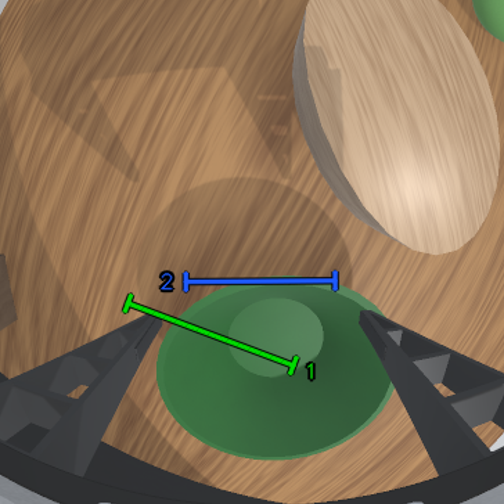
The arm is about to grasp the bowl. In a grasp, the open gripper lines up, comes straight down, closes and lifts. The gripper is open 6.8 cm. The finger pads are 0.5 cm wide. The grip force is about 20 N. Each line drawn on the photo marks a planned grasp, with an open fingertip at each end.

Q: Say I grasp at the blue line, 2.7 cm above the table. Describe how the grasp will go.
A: A finger hits the bowl on the way in.
